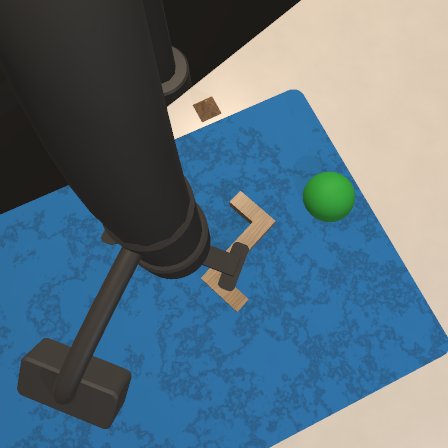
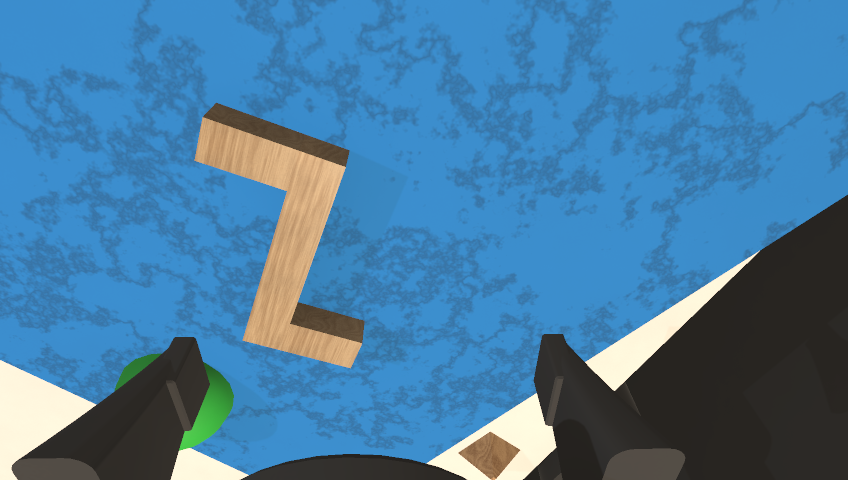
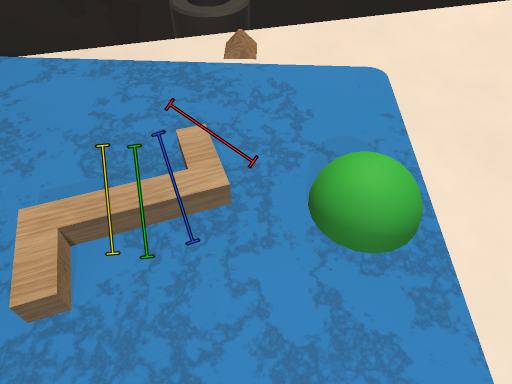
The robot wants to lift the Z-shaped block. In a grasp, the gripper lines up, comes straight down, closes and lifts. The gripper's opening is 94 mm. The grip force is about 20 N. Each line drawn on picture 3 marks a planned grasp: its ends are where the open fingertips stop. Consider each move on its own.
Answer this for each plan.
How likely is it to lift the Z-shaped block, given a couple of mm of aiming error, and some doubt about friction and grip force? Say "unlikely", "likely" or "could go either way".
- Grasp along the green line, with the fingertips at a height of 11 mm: likely
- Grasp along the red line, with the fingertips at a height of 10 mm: unlikely
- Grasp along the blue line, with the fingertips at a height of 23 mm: unlikely
